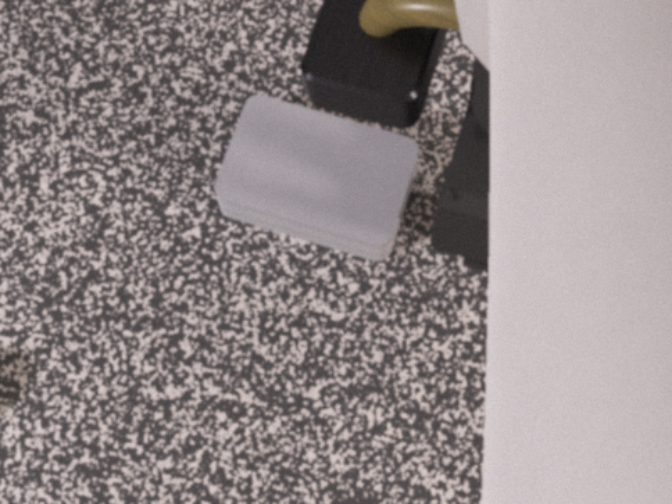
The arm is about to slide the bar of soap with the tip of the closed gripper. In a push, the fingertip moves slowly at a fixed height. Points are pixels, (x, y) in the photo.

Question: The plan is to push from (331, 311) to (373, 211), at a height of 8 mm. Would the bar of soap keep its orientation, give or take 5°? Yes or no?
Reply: No

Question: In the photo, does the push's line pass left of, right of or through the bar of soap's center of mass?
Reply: Right of it

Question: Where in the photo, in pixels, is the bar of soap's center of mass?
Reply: (317, 177)
